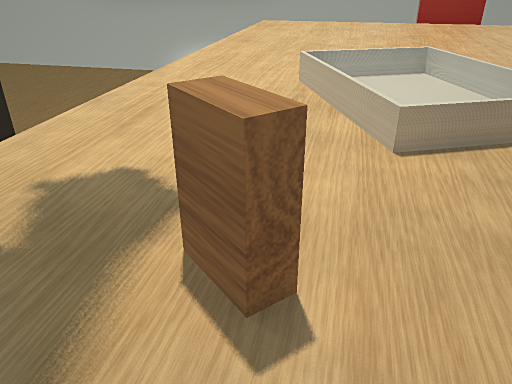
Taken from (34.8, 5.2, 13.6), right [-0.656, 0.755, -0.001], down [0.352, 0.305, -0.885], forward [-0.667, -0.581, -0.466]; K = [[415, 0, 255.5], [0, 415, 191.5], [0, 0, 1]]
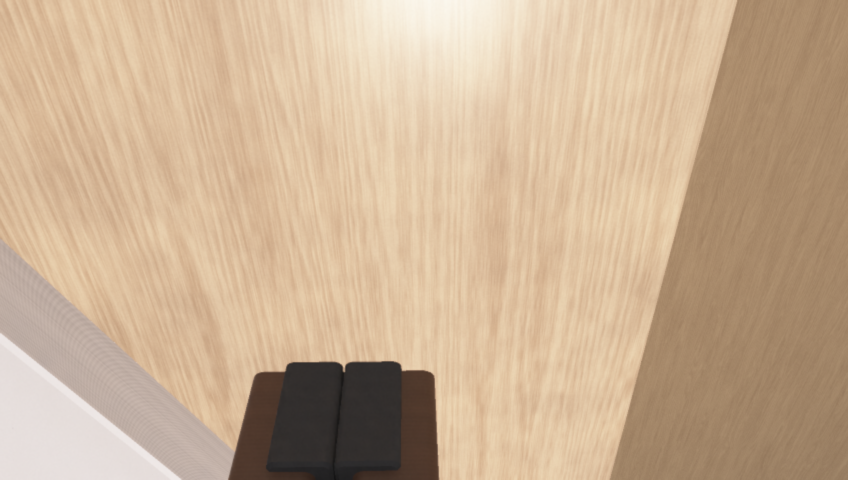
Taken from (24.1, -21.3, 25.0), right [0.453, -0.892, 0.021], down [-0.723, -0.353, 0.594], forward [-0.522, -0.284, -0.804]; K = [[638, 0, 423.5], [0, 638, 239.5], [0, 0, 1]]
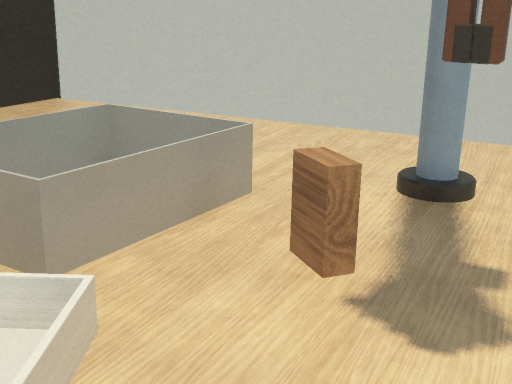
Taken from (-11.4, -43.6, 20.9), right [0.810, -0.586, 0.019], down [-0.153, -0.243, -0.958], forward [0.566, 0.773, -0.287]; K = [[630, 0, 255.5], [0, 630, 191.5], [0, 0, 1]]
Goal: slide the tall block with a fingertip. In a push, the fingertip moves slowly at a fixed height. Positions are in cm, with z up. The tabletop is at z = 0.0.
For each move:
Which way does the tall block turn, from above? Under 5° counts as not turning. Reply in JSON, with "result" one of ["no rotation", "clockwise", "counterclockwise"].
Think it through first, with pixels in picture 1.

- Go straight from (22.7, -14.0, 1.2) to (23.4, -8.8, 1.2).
Center of mass: (233, 191)
Path: (147, 205) to (196, 243)
Looking along the push, its line passes 1.1 cm right of the center of mass.
Pushing on the right turns it counterclockwise.
Answer: {"result": "counterclockwise"}
